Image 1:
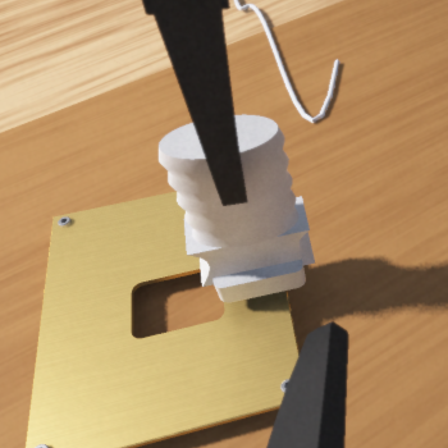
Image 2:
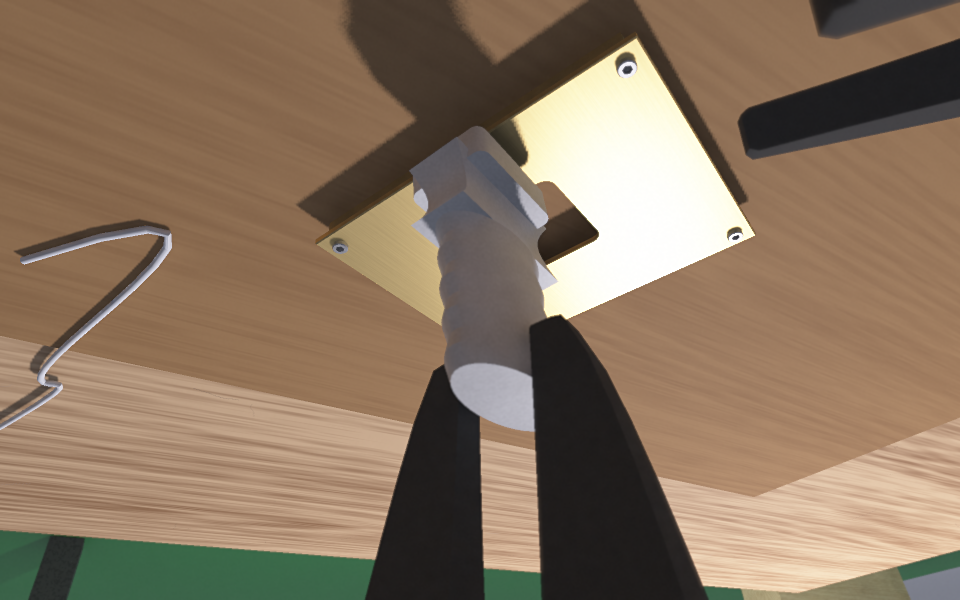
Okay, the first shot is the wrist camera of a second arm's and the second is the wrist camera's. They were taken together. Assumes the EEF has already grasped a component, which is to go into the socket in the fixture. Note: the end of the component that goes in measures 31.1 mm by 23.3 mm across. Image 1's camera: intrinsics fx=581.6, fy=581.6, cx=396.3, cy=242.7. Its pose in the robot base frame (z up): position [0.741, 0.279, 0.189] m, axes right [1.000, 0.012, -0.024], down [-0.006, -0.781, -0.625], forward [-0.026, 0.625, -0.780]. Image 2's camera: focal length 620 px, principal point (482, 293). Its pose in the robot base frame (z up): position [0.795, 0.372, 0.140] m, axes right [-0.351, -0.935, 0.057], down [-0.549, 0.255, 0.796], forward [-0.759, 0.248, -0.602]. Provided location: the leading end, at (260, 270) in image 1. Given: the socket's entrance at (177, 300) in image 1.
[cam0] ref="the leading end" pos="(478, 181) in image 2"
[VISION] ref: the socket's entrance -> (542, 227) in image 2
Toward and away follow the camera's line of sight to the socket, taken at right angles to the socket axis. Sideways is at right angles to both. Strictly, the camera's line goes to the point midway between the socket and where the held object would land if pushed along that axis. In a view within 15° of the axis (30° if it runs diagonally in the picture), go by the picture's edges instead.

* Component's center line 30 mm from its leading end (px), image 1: (245, 221)
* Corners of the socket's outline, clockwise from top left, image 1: (131, 284), (219, 264), (225, 318), (131, 341)
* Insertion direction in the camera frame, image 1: [0.02, 0.63, 0.78]
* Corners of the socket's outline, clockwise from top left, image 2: (477, 217), (548, 176), (603, 236), (537, 270)
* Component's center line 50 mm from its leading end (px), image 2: (499, 325)
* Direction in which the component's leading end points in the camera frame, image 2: [-0.09, -0.75, 0.65]
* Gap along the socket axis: 6 mm
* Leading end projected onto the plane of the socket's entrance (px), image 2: (477, 166)
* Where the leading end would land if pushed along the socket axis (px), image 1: (263, 279)
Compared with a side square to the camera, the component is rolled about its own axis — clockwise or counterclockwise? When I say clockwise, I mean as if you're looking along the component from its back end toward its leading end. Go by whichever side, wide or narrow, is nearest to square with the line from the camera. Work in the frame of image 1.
Clockwise
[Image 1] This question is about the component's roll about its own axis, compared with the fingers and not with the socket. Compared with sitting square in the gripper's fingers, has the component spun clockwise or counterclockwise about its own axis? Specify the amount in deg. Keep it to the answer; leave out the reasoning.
0°
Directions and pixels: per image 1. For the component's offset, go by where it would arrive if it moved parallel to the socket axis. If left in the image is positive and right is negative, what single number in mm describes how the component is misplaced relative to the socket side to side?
-32 mm
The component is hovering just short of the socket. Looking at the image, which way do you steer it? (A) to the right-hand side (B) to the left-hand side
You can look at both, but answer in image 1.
B
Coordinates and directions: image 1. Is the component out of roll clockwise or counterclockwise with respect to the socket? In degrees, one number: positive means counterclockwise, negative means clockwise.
0
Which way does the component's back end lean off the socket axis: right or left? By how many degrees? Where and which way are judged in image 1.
Right, 1°
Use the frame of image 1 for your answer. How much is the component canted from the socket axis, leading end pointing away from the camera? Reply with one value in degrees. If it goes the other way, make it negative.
4
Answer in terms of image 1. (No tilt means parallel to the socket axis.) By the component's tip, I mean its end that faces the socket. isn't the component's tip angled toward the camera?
no
